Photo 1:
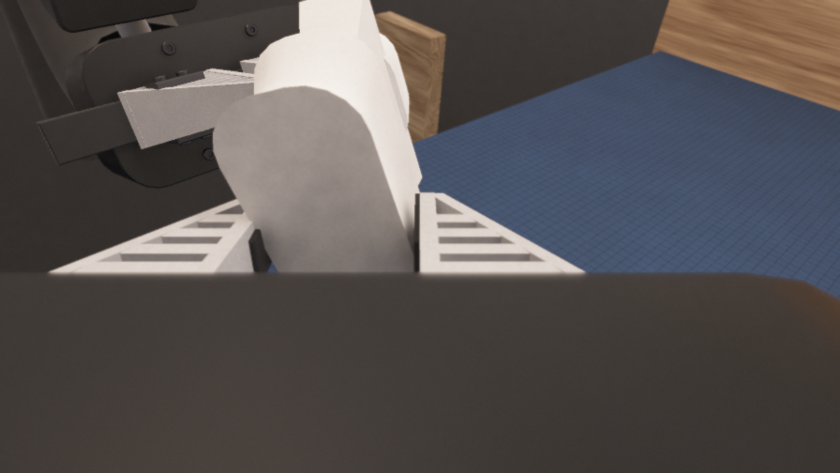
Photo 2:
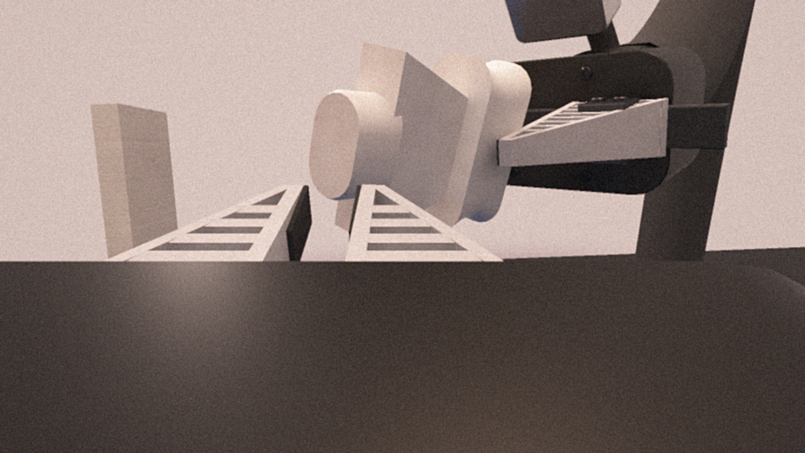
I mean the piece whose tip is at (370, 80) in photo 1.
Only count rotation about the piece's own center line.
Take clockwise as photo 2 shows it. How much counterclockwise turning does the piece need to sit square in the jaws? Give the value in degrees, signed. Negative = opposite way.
14
